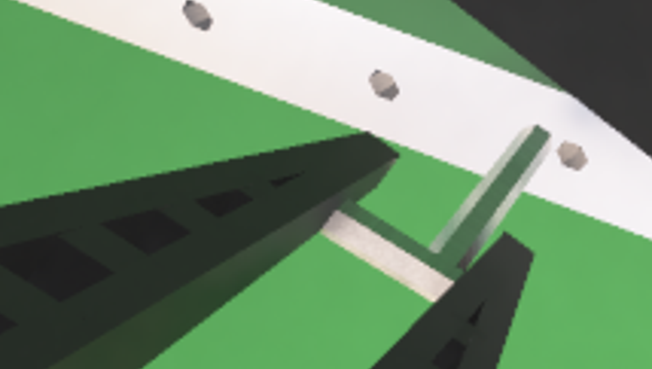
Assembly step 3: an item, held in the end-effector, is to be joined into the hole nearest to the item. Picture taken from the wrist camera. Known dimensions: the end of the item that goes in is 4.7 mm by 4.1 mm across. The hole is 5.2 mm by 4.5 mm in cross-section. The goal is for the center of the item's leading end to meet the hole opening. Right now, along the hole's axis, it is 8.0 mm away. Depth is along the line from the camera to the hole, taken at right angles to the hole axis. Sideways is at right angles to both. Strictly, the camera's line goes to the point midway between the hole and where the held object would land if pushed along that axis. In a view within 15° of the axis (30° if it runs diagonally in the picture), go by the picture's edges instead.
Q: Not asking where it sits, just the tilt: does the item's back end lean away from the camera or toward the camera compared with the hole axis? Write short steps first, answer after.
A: Tip at (537, 138)
30 mm back along its center line: (446, 260)
If it were straight, that would be at (401, 256)
The difference has a component of 24.2 px toward the camera
At about 6.03 px/mm, that's 24.2 / 6.03 = 4.0 mm
Its back end leans asin(4.0 / 30) = 8° that way, so its tip points away from the camera
=> Toward

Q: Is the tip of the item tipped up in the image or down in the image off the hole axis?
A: Up

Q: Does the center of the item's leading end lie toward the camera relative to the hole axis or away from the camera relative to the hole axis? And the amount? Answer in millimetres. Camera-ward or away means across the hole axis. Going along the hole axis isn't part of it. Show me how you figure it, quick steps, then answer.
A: Tip at (537, 138), hole at (572, 155)
Gap along the axis ≈ 8.0 mm
Pushed straight in, it lands at (566, 113)
Its miss has a component of 26.5 px toward the camera
Scale that way ≈ 5.31 px/mm
Offset = 26.5 / 5.31 = 5.0 mm
=> 5.0 mm toward

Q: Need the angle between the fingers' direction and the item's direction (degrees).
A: 11

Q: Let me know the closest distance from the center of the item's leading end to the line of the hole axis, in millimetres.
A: 7.0
